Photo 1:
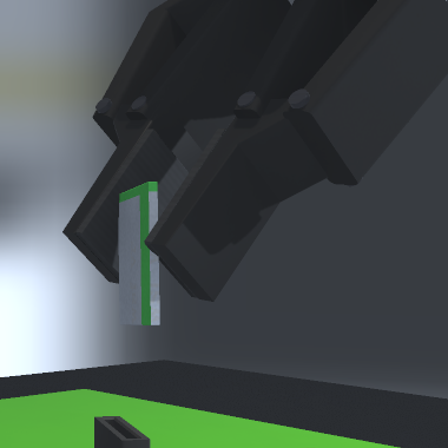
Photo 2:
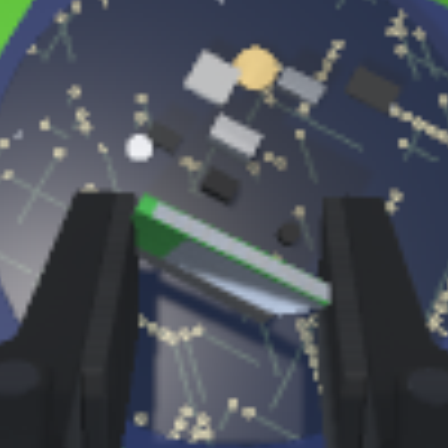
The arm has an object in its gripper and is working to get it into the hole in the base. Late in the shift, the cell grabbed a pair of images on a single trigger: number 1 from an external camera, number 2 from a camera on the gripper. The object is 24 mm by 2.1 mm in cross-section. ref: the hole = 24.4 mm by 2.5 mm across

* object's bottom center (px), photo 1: [138, 325]
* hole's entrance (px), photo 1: [120, 427]
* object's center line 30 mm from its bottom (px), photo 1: [136, 196]
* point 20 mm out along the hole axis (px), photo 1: [120, 339]
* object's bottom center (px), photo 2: [201, 269]
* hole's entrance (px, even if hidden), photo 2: [201, 257]
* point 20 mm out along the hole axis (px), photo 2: [209, 240]
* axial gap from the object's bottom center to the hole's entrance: 0.023 m
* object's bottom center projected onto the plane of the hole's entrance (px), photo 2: [192, 285]
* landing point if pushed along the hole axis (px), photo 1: [138, 425]
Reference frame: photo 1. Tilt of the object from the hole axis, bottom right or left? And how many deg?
right, 1°
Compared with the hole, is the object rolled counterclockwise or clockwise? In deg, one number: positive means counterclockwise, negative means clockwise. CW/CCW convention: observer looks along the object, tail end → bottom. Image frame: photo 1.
+3
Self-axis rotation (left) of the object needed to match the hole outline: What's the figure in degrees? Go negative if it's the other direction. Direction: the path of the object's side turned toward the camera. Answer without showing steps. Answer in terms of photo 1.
+3
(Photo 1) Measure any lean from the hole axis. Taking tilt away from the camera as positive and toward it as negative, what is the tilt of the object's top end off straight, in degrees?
+4°
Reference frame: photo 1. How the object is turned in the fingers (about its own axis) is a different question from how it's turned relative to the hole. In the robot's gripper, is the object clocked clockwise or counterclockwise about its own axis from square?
clockwise
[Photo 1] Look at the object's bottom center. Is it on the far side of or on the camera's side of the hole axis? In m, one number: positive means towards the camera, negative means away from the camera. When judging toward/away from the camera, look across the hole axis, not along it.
-0.002
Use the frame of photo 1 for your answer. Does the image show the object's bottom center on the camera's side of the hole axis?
no
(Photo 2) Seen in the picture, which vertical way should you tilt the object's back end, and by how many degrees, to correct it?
Up, 2°
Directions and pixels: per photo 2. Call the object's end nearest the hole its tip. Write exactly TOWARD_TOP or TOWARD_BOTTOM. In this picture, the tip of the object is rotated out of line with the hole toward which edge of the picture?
TOWARD_TOP
